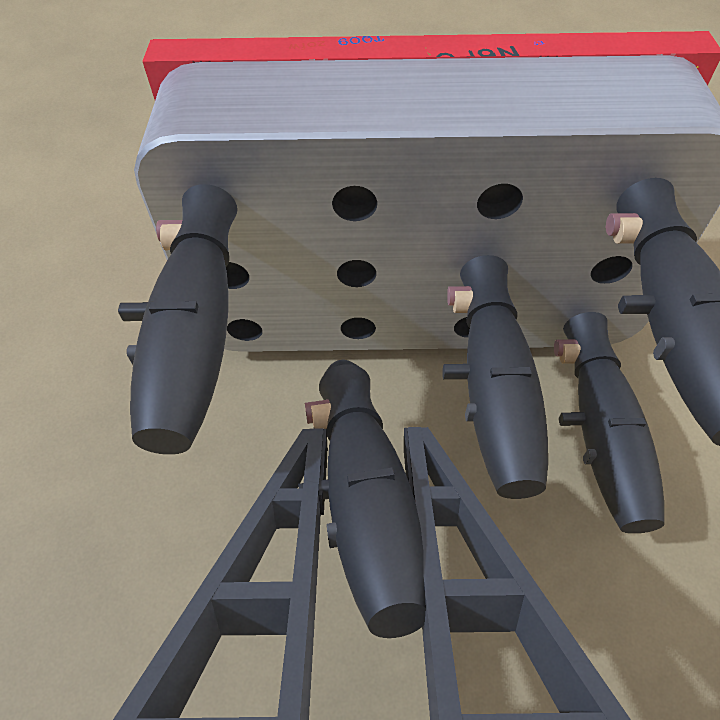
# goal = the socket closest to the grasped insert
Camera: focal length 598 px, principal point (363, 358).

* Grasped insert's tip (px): (341, 371)
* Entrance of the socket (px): (356, 273)
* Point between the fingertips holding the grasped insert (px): (365, 438)
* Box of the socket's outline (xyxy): [336, 259, 376, 287]
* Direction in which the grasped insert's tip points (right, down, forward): [-0.17, -0.58, 0.80]
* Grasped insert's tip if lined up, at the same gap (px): (357, 356)
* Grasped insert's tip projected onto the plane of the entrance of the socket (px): (342, 290)
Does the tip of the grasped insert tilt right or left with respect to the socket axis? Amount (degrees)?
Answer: 9 degrees left
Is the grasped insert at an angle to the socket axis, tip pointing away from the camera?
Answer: Yes
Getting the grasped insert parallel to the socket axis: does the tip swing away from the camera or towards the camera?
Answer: Towards
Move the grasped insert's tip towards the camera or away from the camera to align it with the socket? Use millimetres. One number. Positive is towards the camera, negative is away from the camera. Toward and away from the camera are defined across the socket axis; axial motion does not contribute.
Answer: 6.4
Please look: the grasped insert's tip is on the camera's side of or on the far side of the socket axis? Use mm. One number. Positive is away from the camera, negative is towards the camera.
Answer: 6.4
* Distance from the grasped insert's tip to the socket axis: 7.3 mm
